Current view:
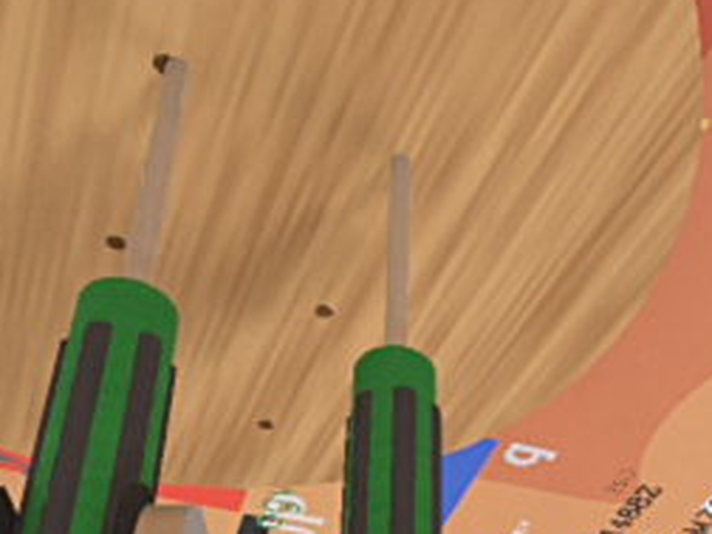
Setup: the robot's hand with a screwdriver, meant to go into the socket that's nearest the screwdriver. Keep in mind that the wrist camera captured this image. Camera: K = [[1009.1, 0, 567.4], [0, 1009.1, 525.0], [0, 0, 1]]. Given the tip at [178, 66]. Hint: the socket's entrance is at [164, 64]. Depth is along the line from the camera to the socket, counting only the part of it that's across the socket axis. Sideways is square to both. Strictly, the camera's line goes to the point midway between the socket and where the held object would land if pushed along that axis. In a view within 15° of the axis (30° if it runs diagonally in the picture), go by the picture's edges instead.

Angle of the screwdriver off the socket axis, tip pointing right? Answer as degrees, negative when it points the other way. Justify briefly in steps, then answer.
Tip at [178, 66]
50 mm back along its center line: [126, 324]
If it were straight, that would be at [119, 322]
The difference has a component of 7.3 px right
At about 9.66 px/mm, that's 7.3 / 9.66 = 0.8 mm
Its rear end leans asin(0.8 / 50) = 1° that way, so its tip points left
Answer: -1
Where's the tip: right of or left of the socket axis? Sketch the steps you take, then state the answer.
Tip at [178, 66], socket at [164, 64]
Gap along the axis ≈ 0.2 mm
Pushed straight in, it lands at [179, 65]
Its miss has a component of 14.5 px right
Scale that way ≈ 7.94 px/mm
Offset = 14.5 / 7.94 = 1.8 mm
Answer: right
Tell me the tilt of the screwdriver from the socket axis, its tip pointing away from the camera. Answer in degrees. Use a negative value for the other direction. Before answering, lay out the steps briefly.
If it were straight, the screwdriver would be seen about 35° from end-on
It's seen about 35° from end-on
Its rear end leans 35 - 35 = 0°
Answer: 0
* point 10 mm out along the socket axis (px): [153, 107]
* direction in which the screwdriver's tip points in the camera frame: [-0.09, -0.84, 0.54]
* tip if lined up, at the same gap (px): [164, 65]
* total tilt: 1 deg
